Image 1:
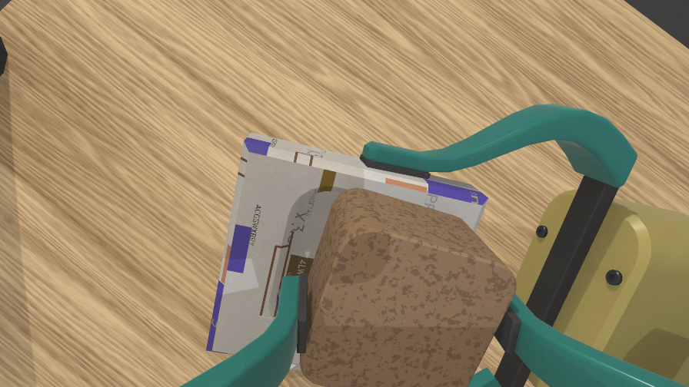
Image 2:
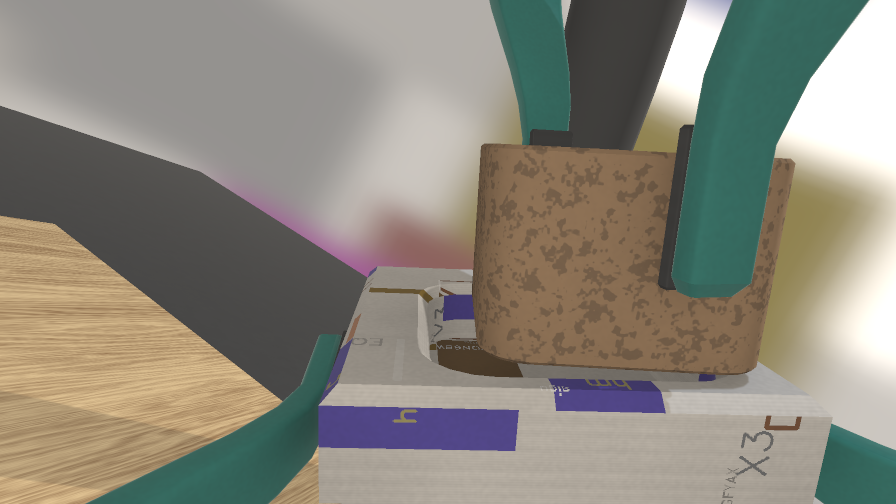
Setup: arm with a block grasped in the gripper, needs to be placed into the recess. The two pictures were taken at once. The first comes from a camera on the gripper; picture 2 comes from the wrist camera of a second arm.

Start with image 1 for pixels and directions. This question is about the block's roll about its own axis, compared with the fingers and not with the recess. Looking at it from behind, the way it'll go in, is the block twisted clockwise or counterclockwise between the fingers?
clockwise

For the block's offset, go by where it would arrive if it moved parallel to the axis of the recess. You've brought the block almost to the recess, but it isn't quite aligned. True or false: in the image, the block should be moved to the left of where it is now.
True

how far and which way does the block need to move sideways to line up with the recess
7.3 mm left

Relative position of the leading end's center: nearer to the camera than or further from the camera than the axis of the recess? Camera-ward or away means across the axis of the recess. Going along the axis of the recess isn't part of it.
Nearer

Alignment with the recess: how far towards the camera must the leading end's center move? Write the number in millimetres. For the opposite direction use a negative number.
-1.9

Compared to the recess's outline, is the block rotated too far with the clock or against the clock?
with

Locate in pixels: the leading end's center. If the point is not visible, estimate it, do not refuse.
(385, 265)

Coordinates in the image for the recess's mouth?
(361, 275)

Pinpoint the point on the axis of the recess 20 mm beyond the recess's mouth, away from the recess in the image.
(370, 315)

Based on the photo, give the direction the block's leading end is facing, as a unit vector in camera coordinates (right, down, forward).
[-0.07, -0.32, 0.94]

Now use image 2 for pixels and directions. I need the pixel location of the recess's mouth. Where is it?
(552, 320)

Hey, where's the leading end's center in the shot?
(590, 322)

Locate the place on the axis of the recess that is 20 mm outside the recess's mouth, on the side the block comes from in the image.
(562, 211)

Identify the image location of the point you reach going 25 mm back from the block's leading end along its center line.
(607, 175)

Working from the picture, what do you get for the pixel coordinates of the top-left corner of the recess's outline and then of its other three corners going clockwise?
(427, 284), (625, 291), (743, 377), (431, 369)

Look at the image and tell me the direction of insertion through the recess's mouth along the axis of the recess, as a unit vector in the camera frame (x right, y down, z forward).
[-0.05, 0.97, 0.22]

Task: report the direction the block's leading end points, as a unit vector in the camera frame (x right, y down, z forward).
[-0.05, 0.97, 0.22]

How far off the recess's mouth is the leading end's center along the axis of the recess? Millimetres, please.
1.8 mm

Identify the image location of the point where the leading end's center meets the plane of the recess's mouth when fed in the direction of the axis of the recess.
(589, 332)

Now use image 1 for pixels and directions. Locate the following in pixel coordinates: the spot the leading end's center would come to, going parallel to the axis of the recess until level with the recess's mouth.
(384, 262)
